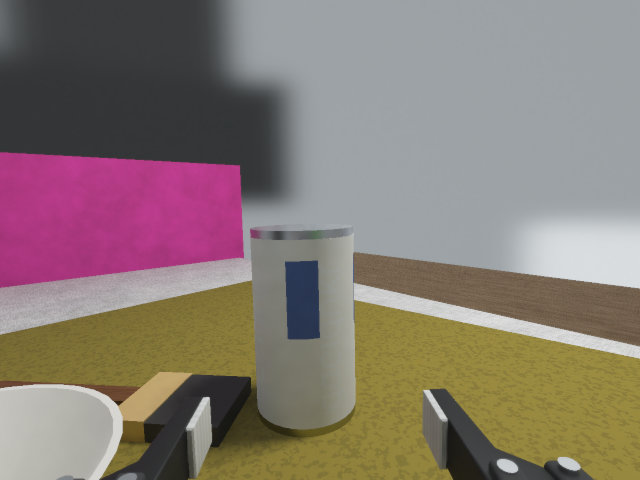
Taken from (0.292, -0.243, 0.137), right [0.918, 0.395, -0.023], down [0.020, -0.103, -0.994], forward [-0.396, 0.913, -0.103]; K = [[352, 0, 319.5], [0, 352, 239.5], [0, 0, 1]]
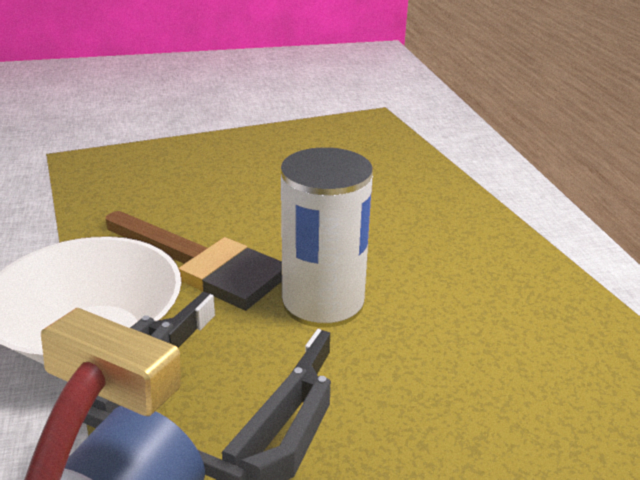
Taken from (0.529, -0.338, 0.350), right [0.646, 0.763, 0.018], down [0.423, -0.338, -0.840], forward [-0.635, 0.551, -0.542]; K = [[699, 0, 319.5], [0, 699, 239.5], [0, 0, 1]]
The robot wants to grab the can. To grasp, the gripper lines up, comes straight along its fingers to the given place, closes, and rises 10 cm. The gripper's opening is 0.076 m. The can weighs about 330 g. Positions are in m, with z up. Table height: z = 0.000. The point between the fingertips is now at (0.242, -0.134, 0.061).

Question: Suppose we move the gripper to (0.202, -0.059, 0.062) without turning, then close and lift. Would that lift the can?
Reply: No.

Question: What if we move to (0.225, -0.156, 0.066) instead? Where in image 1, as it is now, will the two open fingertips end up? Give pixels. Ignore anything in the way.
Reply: (121, 431) and (359, 422)

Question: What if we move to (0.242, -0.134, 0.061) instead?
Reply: (212, 417) and (422, 410)
